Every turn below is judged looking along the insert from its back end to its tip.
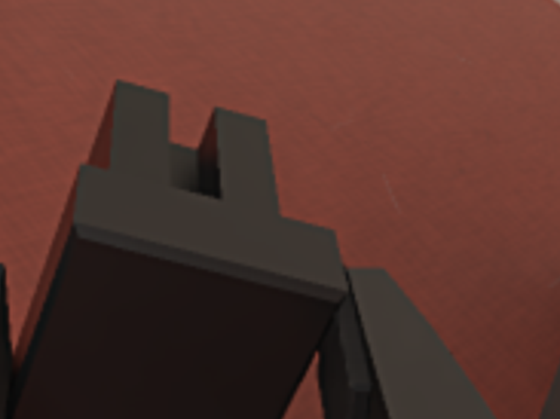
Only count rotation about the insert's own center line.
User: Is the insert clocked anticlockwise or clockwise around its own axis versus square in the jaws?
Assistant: Clockwise
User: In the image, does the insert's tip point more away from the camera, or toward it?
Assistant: Away
